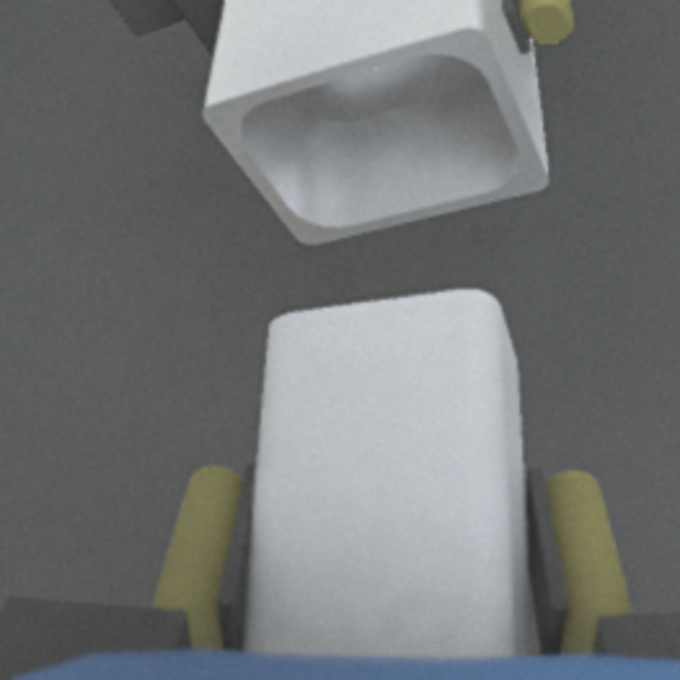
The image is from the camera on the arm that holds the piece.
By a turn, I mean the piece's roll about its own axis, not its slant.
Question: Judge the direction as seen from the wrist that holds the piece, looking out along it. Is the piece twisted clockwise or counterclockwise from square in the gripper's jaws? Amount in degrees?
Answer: Counterclockwise, 15 degrees

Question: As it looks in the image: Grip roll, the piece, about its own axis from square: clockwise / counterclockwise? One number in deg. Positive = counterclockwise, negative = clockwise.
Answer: 15

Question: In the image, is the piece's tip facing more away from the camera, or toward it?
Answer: Away

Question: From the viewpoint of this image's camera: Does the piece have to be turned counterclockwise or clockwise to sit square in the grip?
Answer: Clockwise
